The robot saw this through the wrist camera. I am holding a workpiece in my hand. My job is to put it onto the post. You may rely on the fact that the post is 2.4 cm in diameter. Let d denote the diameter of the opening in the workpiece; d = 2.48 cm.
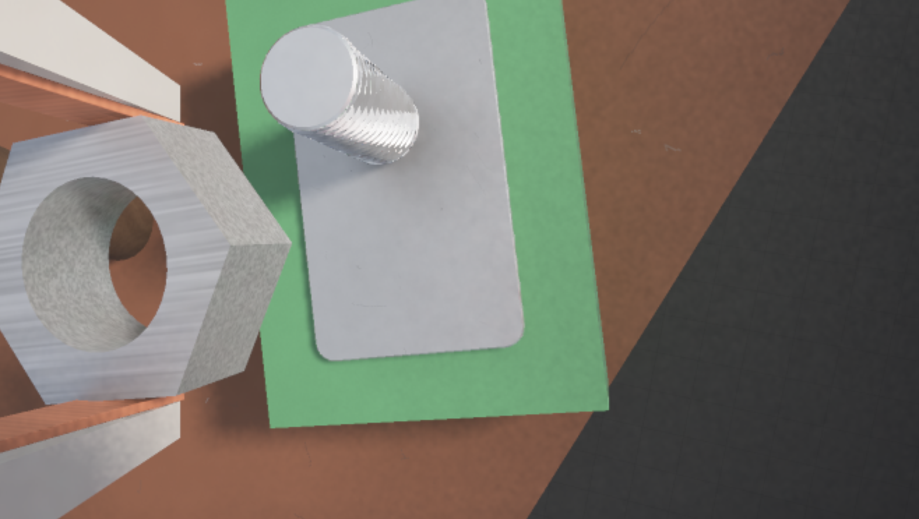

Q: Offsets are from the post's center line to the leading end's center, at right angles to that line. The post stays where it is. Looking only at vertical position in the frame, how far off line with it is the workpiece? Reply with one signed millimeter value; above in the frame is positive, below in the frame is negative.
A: -40 mm

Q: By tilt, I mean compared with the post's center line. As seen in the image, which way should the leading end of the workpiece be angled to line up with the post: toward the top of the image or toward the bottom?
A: bottom

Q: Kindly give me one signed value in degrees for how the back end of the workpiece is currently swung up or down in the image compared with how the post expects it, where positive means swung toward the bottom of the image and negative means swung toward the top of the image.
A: +3.1°

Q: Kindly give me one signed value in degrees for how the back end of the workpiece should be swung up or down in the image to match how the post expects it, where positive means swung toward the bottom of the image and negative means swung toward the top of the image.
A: -3.1°
